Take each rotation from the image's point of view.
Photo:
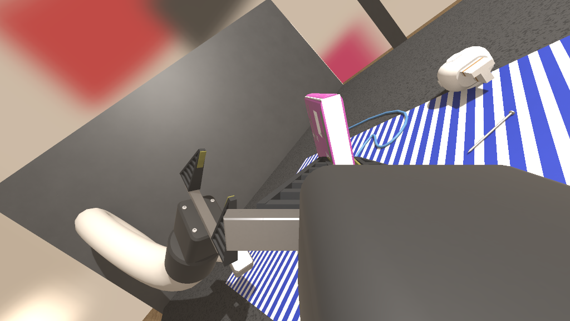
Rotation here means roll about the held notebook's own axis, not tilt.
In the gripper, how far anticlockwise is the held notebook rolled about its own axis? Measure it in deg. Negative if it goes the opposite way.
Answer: 15.7
